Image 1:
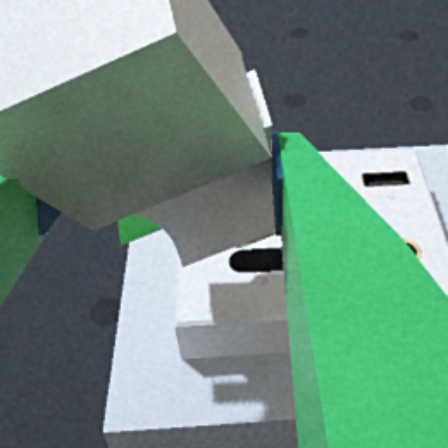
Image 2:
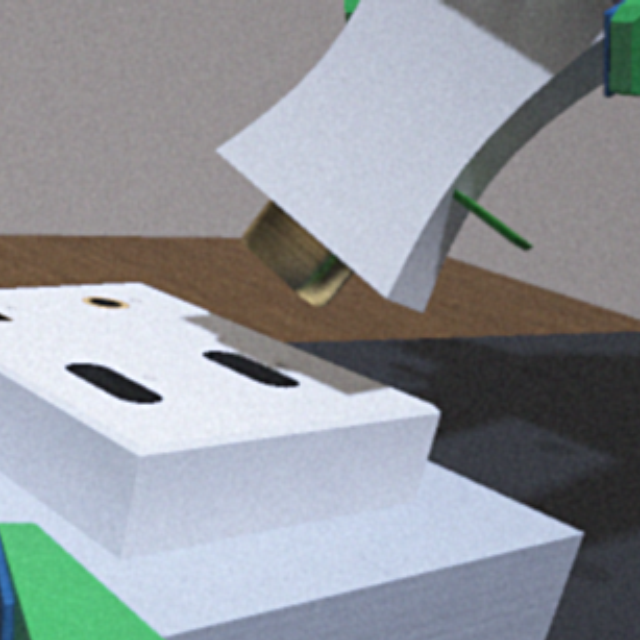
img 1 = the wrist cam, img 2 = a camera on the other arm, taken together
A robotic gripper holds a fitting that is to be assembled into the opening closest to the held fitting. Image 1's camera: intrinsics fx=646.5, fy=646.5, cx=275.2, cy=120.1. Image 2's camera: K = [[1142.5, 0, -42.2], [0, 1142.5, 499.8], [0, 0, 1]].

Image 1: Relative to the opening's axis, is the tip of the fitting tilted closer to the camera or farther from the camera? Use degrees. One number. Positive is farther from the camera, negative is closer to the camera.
20
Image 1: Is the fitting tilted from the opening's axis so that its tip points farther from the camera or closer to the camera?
Farther
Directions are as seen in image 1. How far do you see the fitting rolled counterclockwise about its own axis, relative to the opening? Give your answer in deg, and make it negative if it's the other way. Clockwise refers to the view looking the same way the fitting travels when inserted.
8
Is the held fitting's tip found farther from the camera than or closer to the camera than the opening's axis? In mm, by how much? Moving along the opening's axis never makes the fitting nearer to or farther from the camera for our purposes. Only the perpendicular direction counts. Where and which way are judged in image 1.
Closer, 1.7 mm
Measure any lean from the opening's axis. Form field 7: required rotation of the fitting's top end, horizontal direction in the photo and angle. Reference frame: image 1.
Right, 19°
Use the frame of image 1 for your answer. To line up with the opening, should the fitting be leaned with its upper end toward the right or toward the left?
Its upper end should be leaned toward the right.
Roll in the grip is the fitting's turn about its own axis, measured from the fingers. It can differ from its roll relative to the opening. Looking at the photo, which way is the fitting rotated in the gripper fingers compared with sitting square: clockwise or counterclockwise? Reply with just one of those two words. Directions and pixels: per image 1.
counterclockwise
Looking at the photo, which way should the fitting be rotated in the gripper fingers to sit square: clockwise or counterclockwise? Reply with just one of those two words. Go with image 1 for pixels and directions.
clockwise
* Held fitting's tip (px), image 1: (260, 226)
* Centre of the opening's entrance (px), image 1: (263, 259)
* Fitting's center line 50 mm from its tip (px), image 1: (159, 127)
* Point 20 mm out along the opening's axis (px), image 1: (261, 204)
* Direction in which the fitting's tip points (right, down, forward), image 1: [0.31, 0.47, 0.83]
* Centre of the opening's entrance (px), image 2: (249, 368)
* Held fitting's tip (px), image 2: (281, 272)
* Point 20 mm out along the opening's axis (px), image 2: (279, 231)
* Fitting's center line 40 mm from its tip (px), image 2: (488, 14)
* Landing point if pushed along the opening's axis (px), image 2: (260, 368)
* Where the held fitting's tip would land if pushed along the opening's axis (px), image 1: (262, 265)
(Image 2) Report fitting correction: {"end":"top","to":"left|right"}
{"end":"top","to":"left"}
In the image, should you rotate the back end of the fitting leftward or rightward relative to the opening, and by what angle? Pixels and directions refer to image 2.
Leftward, 27°
